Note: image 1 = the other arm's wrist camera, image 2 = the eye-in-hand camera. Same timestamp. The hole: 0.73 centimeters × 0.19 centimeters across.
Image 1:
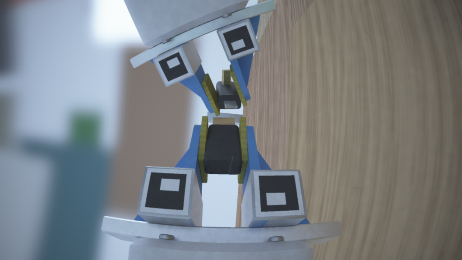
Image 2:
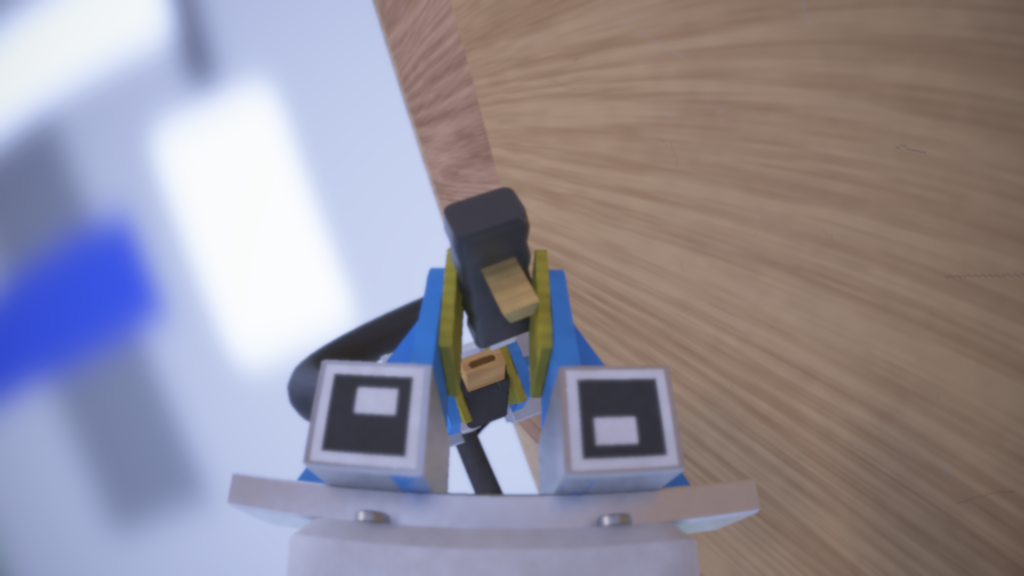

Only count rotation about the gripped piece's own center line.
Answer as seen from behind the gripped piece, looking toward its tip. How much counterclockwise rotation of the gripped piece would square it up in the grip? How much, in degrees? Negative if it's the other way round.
-22.5

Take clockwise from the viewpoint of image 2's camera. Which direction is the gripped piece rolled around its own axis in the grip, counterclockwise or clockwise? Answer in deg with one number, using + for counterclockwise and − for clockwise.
+22.5
